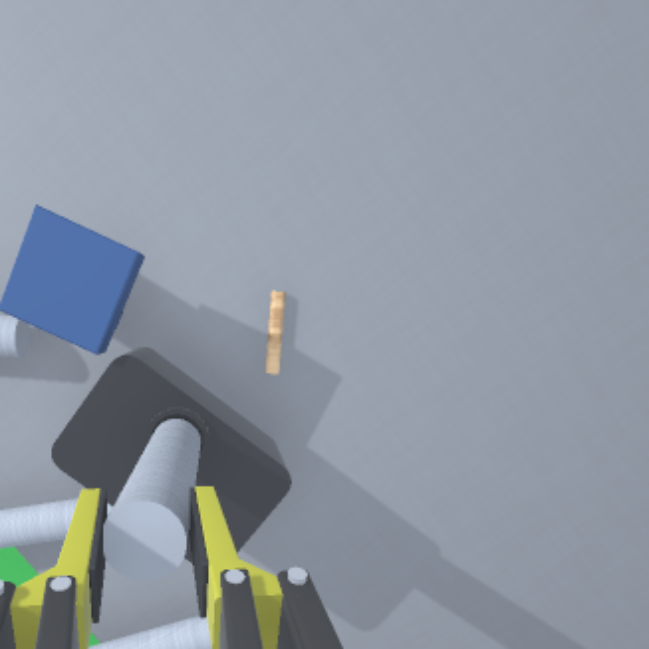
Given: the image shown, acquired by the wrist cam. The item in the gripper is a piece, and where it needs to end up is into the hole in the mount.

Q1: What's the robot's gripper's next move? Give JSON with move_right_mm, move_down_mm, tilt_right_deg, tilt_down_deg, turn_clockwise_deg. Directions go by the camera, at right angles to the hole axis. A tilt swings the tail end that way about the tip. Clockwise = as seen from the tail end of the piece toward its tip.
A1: {"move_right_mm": 0.0, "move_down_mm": 0.0, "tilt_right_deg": 0, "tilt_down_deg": 0, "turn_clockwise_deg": 0}
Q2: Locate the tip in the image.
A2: (176, 442)
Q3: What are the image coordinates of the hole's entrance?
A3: (177, 439)
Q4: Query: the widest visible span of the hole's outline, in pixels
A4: 48
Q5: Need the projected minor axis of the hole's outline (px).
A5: 46
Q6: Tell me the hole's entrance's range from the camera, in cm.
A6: 27.2 cm
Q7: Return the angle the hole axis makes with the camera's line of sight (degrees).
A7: 15.0
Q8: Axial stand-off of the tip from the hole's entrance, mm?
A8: Unclear from nearly end-on: roughly 0 to 18 mm. A side view would settle it.
